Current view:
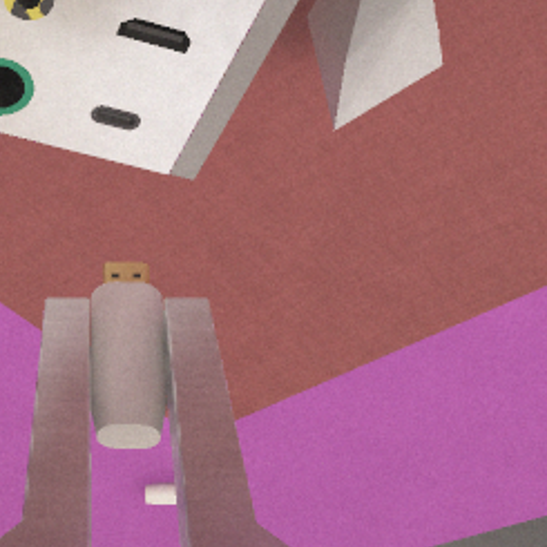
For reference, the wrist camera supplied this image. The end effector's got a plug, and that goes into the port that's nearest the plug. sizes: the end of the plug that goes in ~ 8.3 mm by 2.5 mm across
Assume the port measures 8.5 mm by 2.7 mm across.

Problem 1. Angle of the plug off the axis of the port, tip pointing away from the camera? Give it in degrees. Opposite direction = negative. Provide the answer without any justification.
+0.5
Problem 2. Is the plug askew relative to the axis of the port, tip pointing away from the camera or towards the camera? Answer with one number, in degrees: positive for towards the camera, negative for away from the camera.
-0.5
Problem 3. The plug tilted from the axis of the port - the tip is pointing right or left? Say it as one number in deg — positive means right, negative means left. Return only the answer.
+1.3
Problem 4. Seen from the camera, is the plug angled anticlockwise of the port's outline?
Yes
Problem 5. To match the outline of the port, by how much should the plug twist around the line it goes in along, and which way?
Clockwise, 19.2°.
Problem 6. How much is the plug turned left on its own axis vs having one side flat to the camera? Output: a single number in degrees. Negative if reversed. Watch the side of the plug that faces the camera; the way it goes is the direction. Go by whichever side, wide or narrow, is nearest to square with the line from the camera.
-2.0
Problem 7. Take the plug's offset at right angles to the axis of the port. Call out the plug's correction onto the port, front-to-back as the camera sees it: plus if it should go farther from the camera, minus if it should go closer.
-1 mm
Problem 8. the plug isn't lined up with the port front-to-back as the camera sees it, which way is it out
back, away from the camera
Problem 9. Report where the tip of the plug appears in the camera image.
(126, 266)
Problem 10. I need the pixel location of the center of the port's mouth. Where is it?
(115, 117)
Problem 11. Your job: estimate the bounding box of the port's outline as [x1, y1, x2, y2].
[95, 109, 135, 126]
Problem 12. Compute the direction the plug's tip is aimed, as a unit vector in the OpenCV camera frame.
[0.05, -0.69, 0.72]
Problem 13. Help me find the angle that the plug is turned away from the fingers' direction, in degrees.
7.3
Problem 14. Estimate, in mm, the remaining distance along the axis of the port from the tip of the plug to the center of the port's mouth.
39 mm
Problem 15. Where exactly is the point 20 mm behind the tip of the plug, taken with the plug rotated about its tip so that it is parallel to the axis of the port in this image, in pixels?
(130, 359)
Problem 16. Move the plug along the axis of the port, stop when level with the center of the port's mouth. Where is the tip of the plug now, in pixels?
(119, 121)
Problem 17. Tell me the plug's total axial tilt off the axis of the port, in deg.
1.4
